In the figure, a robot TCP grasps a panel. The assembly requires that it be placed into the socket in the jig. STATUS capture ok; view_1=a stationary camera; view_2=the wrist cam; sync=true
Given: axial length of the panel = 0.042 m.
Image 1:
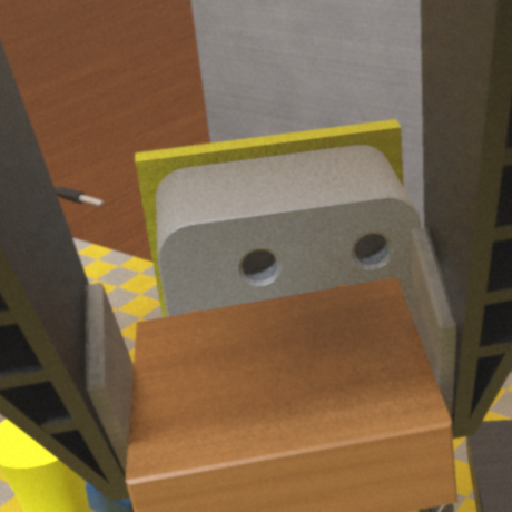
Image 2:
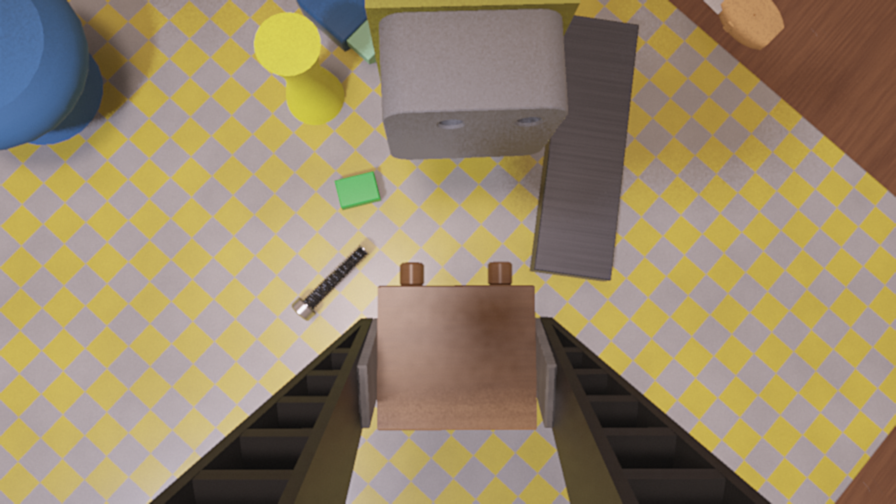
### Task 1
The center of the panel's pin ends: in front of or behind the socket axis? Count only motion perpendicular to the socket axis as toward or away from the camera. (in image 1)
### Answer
in front

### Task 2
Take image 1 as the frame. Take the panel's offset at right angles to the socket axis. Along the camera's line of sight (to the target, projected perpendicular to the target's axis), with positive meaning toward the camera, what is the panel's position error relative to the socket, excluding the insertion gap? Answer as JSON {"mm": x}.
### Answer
{"mm": 16}

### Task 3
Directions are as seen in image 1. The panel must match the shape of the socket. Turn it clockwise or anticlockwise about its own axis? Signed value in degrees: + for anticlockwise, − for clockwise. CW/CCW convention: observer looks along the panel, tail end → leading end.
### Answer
-3

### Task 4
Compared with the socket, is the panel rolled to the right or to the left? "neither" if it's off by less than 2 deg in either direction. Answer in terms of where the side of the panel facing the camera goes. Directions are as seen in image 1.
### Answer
left

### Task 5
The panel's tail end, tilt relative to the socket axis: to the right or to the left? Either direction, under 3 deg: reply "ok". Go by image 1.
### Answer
ok

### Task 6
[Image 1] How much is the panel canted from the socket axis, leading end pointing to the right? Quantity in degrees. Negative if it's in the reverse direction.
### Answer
2

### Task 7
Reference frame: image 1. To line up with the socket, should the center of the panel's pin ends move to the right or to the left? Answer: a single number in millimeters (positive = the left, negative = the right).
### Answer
-11

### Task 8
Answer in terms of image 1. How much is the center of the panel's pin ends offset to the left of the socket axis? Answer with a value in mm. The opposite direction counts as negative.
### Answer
11

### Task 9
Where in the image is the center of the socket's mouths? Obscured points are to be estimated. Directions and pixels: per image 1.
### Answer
(316, 259)

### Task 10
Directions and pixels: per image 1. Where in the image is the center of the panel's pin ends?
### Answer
(270, 312)

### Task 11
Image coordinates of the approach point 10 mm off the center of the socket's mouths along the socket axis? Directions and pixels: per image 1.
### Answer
(324, 282)

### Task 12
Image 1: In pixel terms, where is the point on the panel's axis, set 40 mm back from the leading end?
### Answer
(295, 481)

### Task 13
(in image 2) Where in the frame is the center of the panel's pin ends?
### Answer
(455, 262)

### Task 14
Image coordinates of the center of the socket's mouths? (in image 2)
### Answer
(490, 123)

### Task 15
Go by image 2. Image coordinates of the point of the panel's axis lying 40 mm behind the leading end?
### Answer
(456, 416)

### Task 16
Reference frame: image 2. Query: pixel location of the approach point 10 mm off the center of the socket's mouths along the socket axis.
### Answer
(492, 156)

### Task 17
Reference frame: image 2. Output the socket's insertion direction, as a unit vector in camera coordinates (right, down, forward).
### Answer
[-0.04, -0.99, 0.09]

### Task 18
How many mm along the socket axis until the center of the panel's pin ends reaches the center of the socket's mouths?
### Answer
42 mm

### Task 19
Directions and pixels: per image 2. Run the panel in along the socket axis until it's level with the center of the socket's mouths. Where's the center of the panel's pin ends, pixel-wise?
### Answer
(448, 108)

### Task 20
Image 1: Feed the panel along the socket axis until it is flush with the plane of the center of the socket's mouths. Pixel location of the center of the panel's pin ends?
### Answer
(246, 204)

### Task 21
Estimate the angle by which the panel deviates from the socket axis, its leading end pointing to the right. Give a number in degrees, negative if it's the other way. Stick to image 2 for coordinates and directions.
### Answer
2

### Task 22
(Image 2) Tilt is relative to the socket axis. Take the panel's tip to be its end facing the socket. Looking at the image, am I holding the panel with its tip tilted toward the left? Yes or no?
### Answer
No
